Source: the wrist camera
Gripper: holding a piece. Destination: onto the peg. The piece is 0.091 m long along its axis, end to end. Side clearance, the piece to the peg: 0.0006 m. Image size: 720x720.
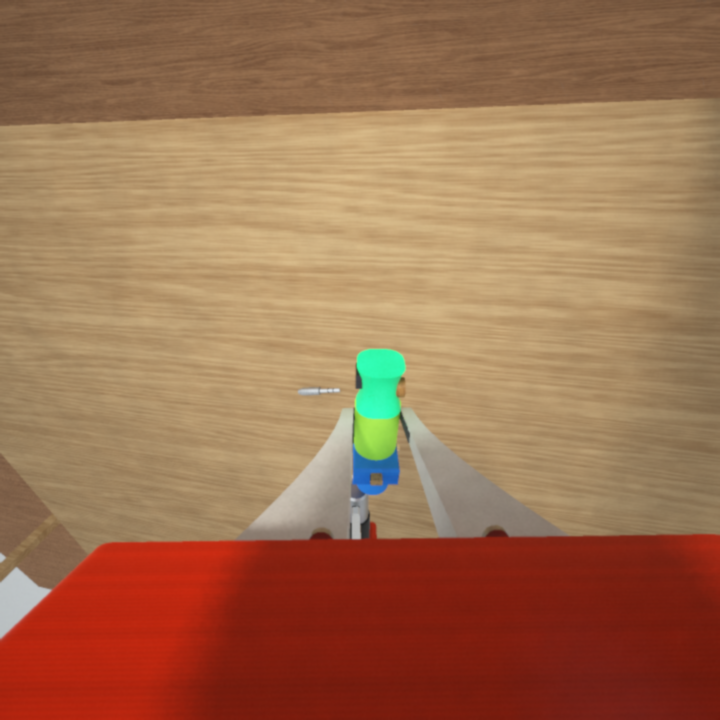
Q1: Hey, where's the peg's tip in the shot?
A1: x=356, y=489
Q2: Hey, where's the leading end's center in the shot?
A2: x=372, y=480
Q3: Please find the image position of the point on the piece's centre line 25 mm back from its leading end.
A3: x=374, y=454
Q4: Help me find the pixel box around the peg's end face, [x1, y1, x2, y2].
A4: [345, 480, 366, 498]
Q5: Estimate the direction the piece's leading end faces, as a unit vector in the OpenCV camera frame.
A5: [-0.02, 0.82, 0.57]
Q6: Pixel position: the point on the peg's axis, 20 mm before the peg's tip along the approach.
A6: x=355, y=469
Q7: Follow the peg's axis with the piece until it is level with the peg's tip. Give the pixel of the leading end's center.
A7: x=372, y=487
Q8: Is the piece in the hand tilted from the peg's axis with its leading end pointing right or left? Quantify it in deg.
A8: Left, 2 deg
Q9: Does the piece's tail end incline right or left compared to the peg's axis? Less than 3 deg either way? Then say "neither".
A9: neither
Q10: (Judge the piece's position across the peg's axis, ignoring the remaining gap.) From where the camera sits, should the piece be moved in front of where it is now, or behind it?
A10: in front
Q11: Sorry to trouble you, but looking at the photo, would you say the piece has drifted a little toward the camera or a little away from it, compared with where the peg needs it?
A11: away
